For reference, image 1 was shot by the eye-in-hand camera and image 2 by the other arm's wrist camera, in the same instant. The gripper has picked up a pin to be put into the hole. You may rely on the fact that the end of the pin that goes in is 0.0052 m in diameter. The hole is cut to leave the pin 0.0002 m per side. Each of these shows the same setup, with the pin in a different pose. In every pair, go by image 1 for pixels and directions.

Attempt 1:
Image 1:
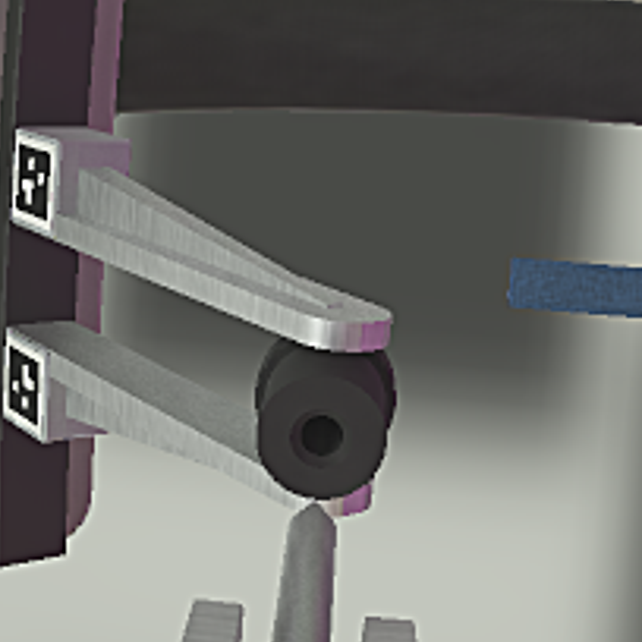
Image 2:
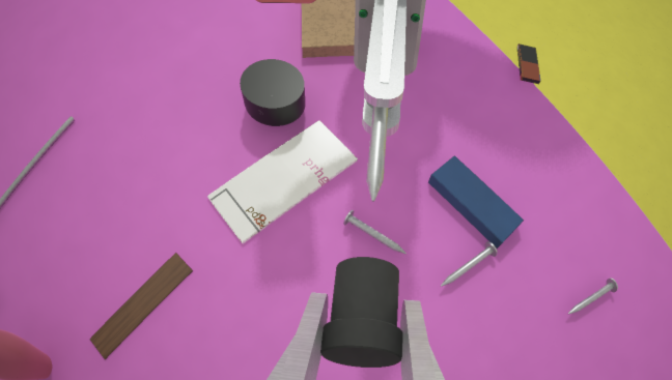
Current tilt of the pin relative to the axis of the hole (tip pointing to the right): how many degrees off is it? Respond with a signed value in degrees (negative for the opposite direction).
0
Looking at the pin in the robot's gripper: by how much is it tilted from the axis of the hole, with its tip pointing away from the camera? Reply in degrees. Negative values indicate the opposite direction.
0
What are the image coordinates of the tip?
x=314, y=504

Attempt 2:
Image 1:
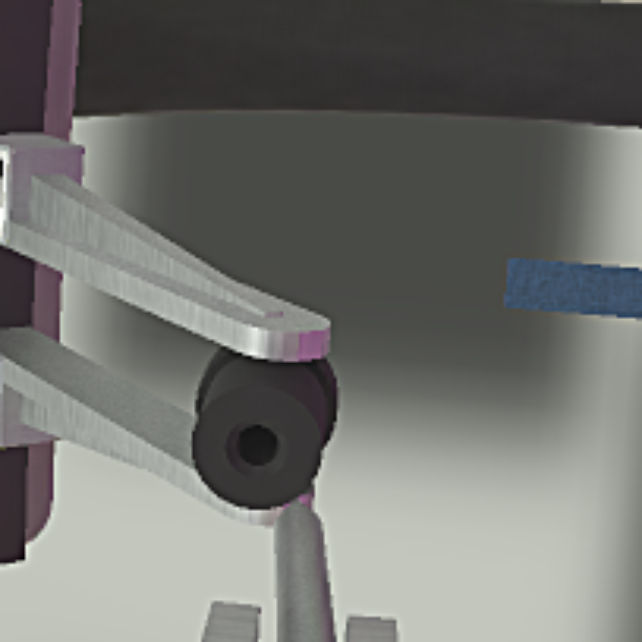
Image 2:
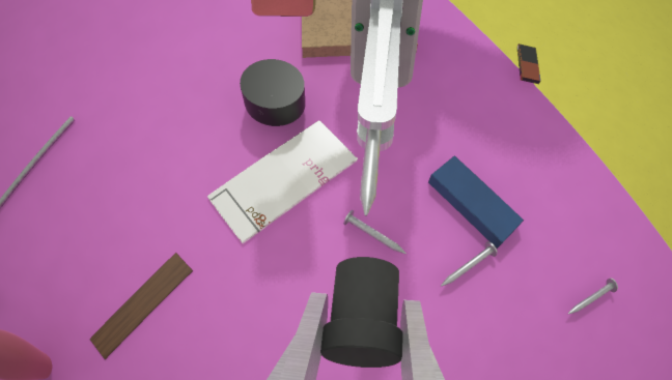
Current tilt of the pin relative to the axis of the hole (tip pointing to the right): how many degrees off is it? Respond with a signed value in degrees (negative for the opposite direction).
-5
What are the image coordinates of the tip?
x=296, y=501

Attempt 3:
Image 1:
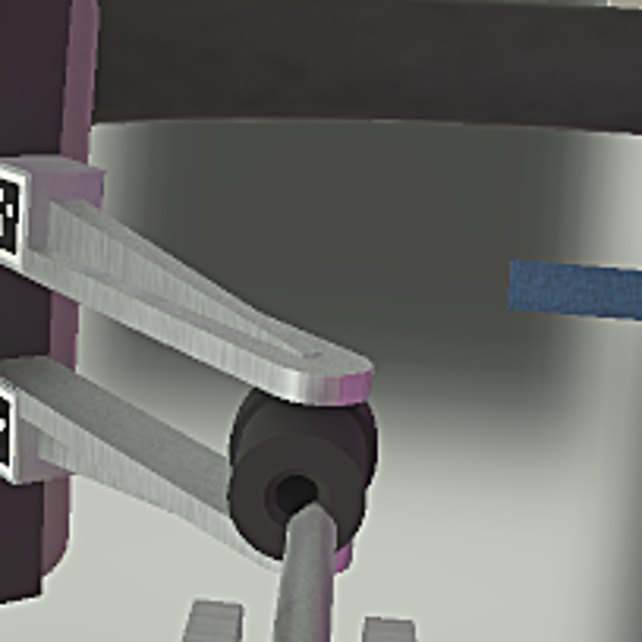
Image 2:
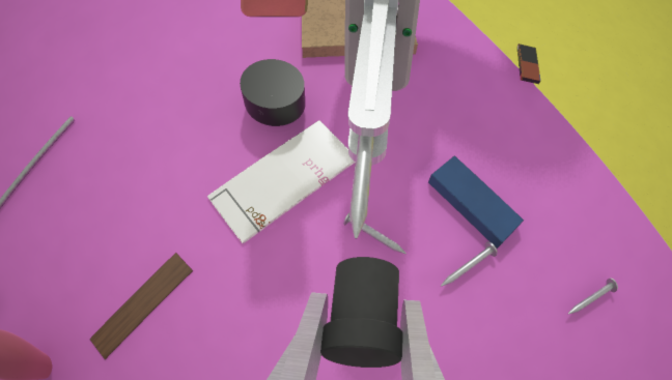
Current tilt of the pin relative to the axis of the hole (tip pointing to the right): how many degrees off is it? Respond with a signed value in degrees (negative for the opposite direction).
0
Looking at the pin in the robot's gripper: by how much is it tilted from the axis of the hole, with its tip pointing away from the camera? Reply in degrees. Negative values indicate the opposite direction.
0
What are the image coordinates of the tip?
x=314, y=504

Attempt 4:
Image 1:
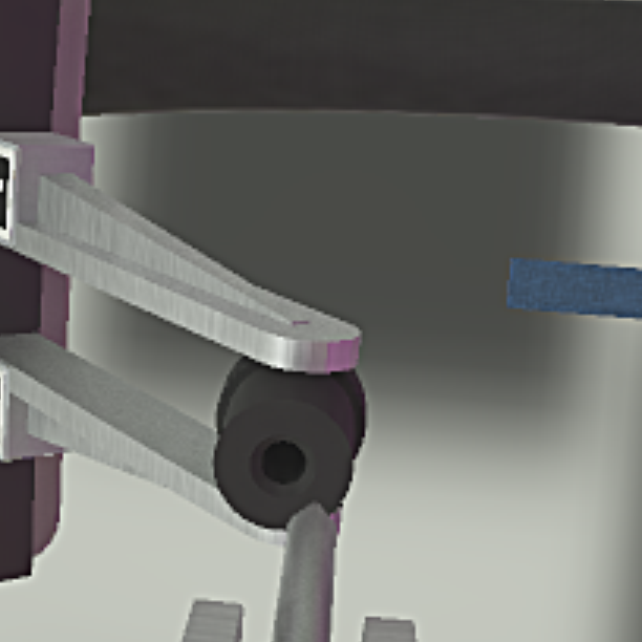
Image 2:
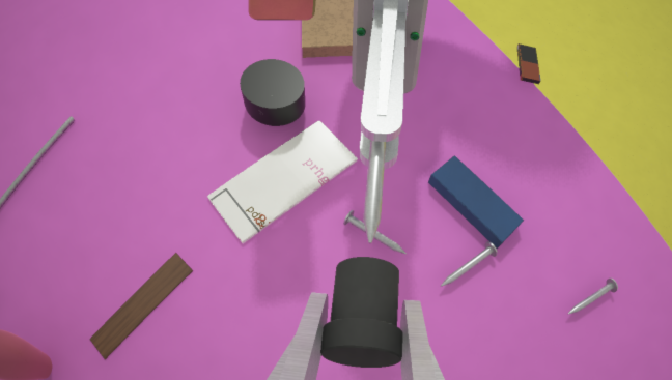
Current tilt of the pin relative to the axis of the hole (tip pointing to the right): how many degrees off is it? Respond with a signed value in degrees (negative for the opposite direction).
0
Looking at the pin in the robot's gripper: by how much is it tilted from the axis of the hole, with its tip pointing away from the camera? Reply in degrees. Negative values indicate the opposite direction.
0
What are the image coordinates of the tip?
x=314, y=504
